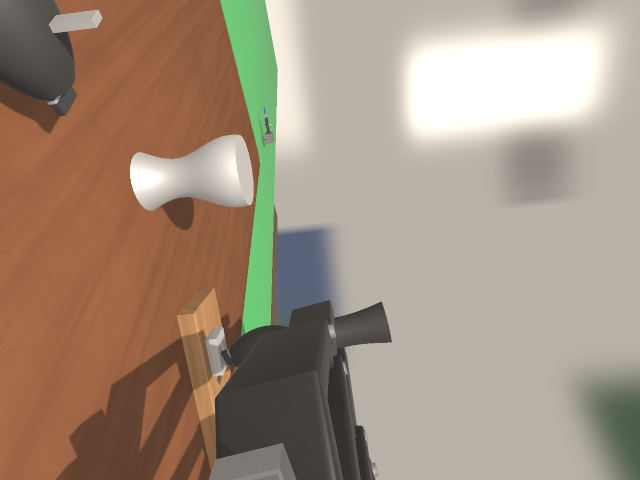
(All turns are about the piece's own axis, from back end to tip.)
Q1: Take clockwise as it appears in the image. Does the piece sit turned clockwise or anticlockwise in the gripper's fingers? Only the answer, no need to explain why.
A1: anticlockwise

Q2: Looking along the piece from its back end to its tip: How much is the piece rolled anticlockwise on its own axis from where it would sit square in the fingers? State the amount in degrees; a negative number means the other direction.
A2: 21

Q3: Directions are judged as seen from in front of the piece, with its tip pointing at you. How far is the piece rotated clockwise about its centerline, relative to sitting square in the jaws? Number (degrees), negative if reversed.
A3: 21
